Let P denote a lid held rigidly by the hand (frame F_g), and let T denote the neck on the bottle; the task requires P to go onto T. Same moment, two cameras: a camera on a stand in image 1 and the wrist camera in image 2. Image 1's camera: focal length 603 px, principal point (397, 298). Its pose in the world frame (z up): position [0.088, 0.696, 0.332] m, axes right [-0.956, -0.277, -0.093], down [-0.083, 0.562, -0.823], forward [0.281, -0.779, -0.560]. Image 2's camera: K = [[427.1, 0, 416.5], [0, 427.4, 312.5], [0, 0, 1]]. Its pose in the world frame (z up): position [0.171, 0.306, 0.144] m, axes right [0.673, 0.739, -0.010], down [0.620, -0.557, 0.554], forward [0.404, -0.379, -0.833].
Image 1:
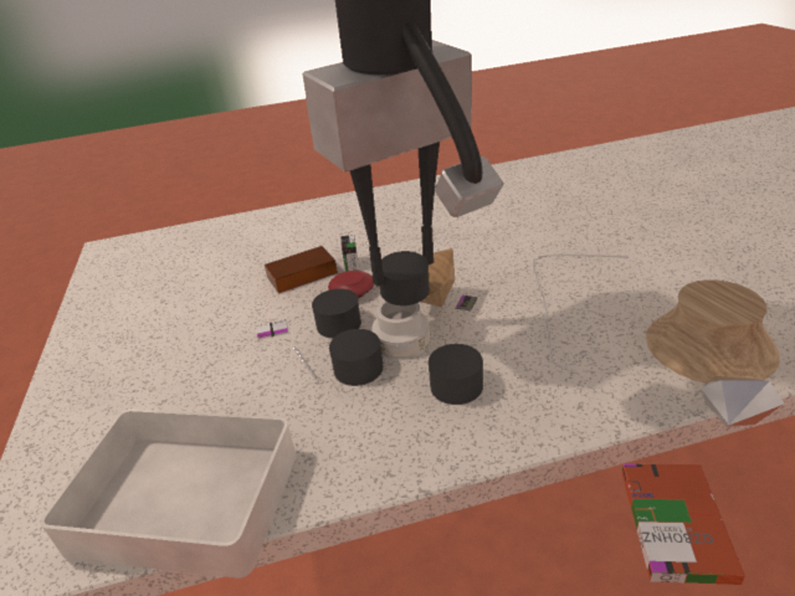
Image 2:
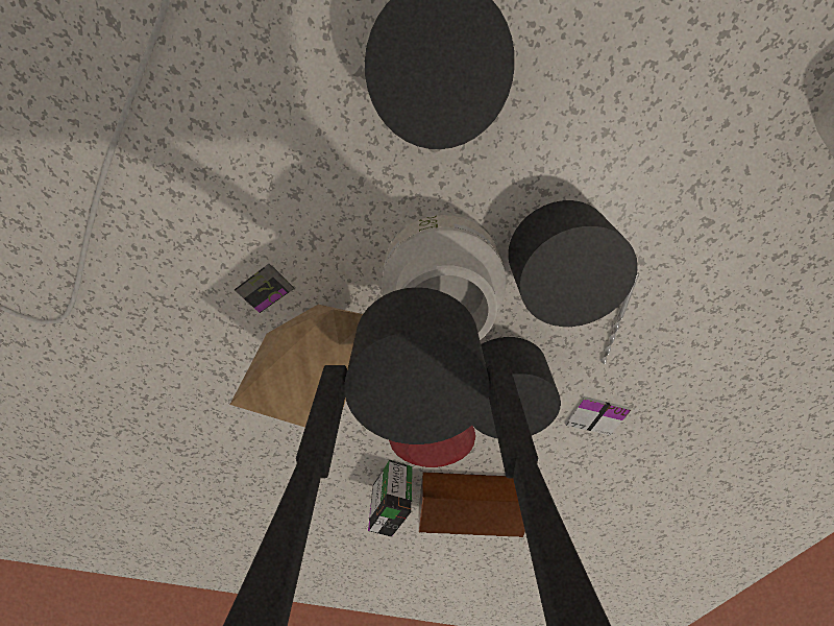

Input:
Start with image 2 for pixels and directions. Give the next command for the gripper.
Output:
Tilt the lid's tail end 4° away from the camera, pivoting on its leading end. Move the lid 11.9 mm right and 4.2 mm towards the camera. Then slide it straight on.
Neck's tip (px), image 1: (398, 308)
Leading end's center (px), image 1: (404, 290)
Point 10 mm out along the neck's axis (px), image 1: (397, 300)
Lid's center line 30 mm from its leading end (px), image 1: (402, 265)
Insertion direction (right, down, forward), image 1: [0.09, 0.82, 0.56]
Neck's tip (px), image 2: (445, 312)
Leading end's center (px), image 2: (417, 341)
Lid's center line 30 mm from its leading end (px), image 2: (417, 392)
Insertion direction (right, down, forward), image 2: [0.01, -0.55, 0.83]
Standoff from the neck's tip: 13.6 mm
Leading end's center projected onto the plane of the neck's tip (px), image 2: (417, 321)
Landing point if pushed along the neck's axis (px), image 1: (406, 302)
